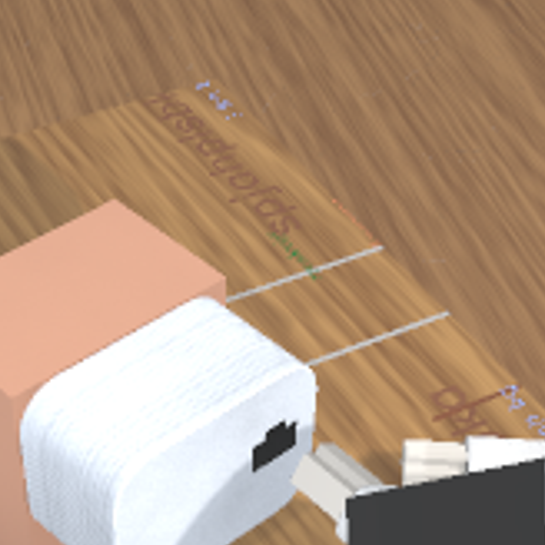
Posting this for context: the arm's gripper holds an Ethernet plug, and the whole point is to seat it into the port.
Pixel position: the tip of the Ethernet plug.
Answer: (314, 466)

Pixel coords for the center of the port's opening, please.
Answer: (274, 446)

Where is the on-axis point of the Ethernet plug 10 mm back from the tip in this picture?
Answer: (348, 495)

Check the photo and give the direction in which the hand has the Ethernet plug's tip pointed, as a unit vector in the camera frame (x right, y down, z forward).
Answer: [-0.66, -0.61, 0.44]

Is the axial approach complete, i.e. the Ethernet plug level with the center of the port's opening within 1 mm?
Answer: no

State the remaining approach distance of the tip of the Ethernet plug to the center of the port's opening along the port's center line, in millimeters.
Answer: 12 mm

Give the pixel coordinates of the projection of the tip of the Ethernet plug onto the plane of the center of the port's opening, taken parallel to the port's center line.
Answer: (273, 435)

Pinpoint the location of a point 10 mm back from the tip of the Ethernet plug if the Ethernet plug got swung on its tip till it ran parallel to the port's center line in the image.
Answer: (350, 493)

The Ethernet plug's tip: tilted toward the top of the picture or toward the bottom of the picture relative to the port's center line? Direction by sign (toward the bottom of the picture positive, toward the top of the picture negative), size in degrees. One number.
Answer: -2

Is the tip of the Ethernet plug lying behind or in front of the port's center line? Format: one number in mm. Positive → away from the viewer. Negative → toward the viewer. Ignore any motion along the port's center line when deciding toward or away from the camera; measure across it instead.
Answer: -3

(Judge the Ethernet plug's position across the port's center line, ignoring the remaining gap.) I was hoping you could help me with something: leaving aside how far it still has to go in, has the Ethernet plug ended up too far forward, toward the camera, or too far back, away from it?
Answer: forward

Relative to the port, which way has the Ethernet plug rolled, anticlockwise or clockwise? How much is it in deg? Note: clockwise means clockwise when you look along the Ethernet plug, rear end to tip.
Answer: clockwise, 32°

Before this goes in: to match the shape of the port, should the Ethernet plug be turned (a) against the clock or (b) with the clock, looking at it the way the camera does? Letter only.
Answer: a
